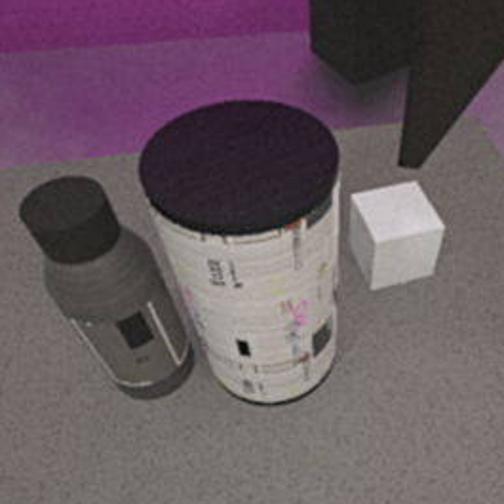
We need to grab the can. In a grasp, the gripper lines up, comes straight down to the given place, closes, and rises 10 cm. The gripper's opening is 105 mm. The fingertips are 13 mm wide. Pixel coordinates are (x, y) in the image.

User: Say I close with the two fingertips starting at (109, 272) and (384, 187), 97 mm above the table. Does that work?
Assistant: Yes.
